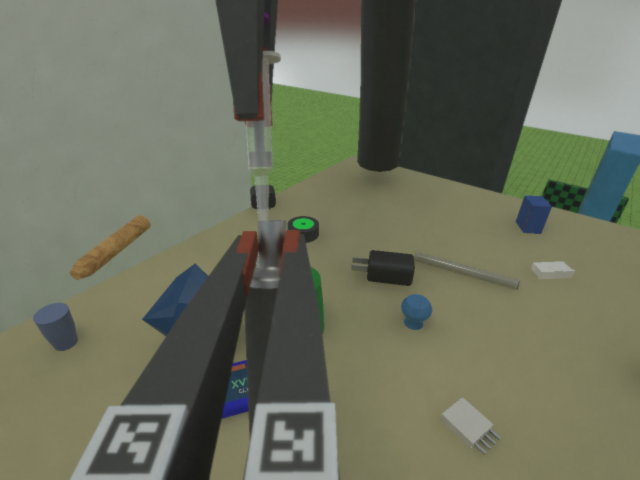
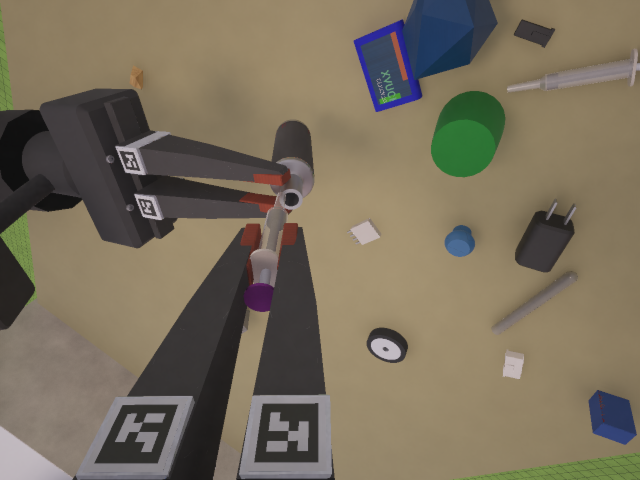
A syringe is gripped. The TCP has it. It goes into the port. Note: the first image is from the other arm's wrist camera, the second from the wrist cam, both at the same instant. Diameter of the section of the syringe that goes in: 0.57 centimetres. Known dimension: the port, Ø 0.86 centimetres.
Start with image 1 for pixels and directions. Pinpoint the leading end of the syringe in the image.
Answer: (263, 220)
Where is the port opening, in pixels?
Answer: (272, 220)
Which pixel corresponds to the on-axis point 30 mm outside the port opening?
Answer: (269, 152)
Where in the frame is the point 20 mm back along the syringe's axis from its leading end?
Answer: (261, 174)
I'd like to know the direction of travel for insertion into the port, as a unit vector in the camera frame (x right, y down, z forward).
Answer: [0.02, 0.99, 0.10]
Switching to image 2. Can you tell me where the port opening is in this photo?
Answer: (291, 199)
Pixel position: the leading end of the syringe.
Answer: (281, 195)
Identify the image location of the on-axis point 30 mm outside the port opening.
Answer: (290, 228)
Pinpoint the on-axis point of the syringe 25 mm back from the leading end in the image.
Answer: (277, 218)
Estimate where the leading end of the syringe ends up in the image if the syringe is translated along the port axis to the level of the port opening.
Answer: (281, 195)
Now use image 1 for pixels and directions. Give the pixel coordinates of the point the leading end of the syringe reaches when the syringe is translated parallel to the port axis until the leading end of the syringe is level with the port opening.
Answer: (263, 221)
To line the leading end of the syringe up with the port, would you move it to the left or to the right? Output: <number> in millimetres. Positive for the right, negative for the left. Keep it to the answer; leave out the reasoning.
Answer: 3.6
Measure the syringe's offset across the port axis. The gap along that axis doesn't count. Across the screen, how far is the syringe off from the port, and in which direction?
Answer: 3.6 mm to the left
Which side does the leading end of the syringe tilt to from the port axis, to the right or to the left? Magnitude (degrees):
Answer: 1 deg right
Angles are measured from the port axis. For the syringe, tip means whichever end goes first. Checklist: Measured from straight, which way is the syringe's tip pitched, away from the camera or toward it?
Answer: The tip is pitched 3° away from the camera.
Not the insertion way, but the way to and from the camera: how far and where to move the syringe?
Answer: 4.3 mm farther from the camera
